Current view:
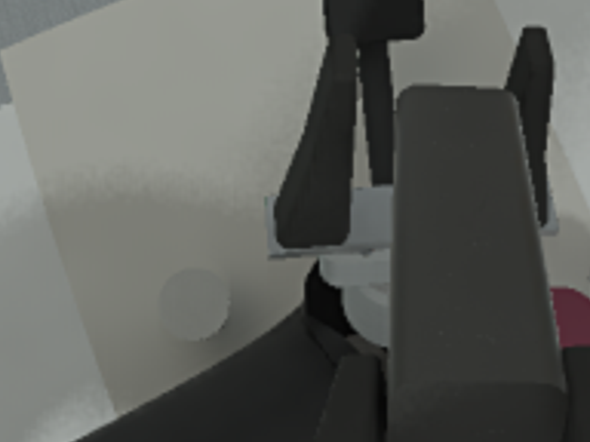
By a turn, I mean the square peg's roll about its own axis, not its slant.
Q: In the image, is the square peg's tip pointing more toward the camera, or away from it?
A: away
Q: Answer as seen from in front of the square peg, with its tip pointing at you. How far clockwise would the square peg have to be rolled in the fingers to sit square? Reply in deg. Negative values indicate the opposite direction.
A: 6
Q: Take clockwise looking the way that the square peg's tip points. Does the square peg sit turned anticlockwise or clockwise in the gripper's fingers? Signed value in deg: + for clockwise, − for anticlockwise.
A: 6
